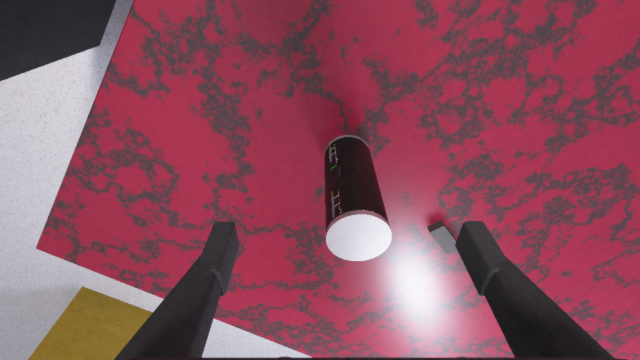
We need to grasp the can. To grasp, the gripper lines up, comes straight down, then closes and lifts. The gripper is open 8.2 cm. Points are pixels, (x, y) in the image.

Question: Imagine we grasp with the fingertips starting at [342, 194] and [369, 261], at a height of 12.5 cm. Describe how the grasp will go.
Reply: It's held firmly, and lifts cleanly.
